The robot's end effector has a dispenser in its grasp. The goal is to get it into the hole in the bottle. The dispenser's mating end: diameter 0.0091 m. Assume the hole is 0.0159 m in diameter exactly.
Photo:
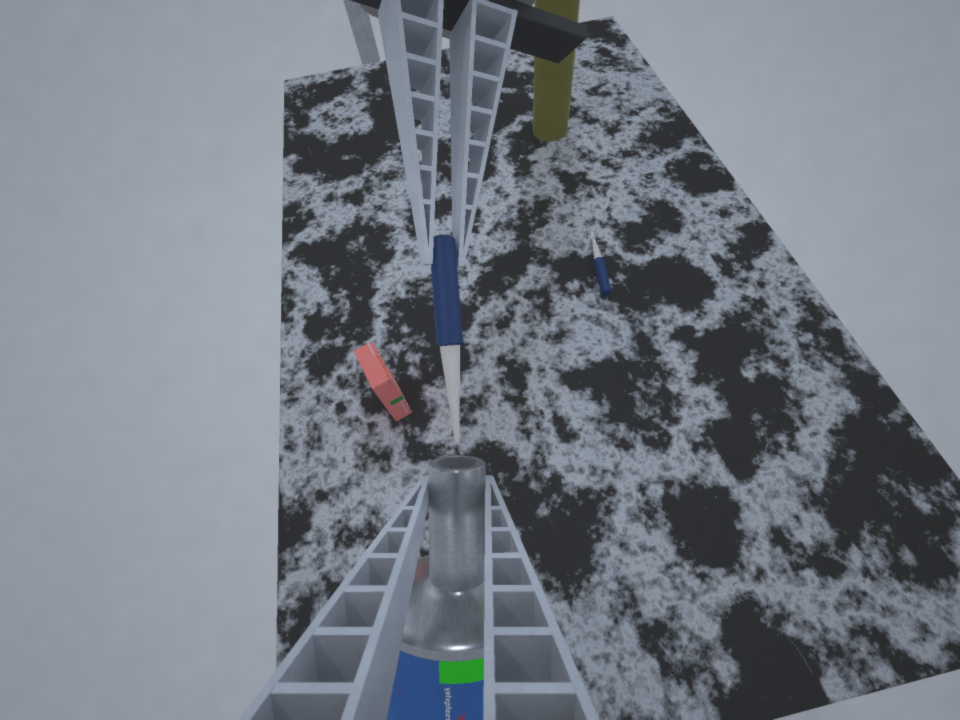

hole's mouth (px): [456, 462]
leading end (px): [457, 442]
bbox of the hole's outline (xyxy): [436, 457, 477, 468]
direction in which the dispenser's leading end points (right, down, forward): [0.08, 1.00, -0.02]
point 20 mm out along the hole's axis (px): [456, 410]
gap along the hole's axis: 1.8 mm
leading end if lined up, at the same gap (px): [456, 457]

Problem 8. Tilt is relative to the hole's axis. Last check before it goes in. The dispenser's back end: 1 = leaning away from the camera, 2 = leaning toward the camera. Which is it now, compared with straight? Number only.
1

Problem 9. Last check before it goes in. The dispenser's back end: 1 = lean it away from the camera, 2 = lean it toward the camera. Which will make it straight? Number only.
2

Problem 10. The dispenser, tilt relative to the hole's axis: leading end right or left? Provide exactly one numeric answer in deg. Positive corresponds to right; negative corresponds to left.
4

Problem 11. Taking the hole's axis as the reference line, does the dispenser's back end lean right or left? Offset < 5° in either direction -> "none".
none

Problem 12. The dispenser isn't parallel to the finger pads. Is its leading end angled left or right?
right

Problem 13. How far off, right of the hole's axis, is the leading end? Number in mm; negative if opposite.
0.2

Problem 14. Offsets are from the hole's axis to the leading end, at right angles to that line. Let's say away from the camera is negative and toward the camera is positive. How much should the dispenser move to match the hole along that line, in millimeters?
+25.9 mm

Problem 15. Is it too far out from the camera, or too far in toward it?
Too far out from the camera, 25.9 mm.
